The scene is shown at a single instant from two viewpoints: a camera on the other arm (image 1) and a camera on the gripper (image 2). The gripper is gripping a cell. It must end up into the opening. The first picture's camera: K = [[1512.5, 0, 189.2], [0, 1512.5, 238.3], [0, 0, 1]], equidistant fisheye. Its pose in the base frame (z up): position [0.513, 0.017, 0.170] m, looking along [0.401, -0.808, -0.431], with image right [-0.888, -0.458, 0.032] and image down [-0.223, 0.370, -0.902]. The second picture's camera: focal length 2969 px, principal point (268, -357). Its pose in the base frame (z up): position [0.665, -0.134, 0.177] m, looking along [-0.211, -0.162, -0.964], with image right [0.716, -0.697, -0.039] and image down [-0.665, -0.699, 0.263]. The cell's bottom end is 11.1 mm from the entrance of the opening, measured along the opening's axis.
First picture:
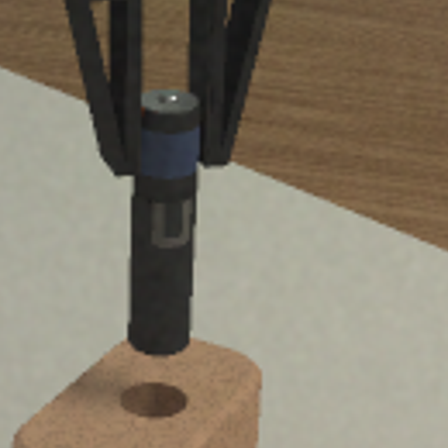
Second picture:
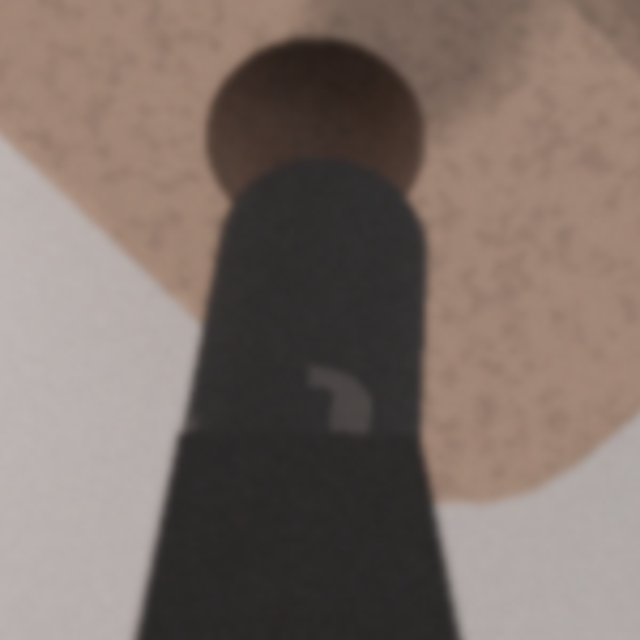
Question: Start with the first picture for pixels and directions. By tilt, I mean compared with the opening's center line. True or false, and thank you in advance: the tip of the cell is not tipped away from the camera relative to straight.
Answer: False

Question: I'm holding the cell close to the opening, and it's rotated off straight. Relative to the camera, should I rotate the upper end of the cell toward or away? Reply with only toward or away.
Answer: away

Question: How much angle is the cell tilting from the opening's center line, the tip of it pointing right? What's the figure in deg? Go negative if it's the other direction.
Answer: -1

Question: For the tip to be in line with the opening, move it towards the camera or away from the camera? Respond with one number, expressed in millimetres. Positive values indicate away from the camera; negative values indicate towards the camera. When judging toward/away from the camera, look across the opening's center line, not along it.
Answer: -0.9

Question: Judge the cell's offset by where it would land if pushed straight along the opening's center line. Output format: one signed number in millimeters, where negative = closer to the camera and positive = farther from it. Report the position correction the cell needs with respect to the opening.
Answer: -0.9

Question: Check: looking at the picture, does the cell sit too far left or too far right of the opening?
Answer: Too far right
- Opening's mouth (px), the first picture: (153, 400)
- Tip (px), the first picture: (158, 341)
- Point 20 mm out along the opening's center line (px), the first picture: (156, 297)
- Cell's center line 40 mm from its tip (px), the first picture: (167, 123)
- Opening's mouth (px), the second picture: (315, 139)
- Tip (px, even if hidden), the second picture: (323, 250)
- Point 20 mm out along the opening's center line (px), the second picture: (304, 321)
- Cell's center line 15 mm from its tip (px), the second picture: (305, 405)
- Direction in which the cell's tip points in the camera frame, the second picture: [0.07, -0.26, 0.96]
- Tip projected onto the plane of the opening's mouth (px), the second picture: (328, 154)
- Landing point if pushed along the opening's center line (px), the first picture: (157, 397)
